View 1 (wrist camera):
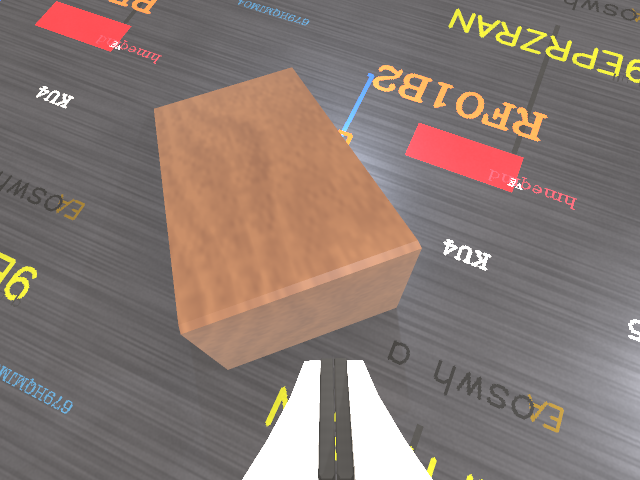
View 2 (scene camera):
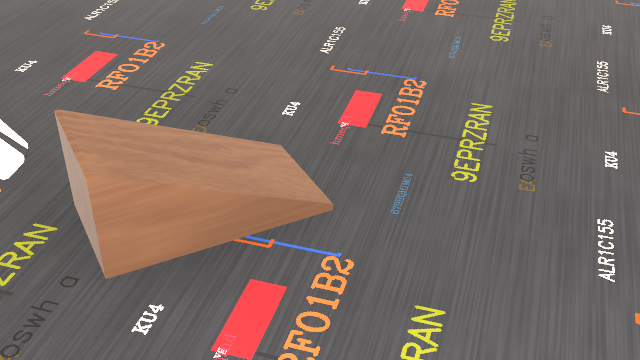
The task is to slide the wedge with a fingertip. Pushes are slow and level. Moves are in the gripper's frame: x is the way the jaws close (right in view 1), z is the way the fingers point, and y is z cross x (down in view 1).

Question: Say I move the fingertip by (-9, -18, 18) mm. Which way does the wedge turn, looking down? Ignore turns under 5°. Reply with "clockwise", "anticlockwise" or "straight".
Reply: straight
